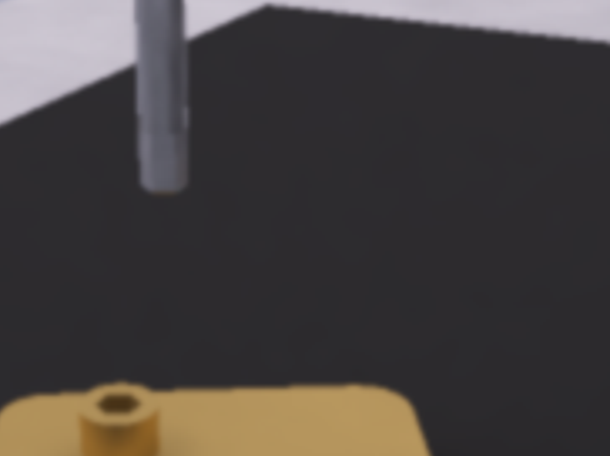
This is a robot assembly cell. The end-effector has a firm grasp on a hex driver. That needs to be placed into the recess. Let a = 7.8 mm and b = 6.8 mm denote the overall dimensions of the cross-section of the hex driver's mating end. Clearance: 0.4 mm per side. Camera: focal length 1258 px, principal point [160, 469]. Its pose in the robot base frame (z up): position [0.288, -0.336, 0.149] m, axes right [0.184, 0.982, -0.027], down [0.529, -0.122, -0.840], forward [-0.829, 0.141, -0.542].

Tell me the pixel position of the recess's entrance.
[118, 404]

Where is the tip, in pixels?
[164, 186]

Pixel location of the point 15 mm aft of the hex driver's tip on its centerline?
[162, 96]

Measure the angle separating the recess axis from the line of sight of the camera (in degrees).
60°

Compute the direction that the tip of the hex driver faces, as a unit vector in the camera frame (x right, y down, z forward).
[0.03, 0.84, 0.54]

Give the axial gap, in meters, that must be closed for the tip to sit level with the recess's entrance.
0.0409 m

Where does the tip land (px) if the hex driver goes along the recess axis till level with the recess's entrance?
[170, 400]

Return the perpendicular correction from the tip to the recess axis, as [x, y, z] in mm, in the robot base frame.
[-1.1, -9.5, 0.0]

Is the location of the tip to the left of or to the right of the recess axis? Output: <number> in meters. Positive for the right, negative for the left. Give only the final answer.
0.0095

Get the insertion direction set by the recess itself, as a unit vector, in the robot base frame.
[0.00, 0.00, -1.00]

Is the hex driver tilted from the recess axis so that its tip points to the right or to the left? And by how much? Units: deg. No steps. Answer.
0°

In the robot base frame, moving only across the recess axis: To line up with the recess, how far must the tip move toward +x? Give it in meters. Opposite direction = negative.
-0.0011

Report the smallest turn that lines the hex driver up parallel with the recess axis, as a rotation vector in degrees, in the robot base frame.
[0, 0, 0]

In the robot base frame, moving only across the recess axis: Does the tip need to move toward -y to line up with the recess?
yes

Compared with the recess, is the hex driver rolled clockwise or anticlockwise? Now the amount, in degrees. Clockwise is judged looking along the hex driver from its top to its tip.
Unclear from this view: probably between 16° clockwise and 18° anticlockwise. I'd look again from closer, or from another side.
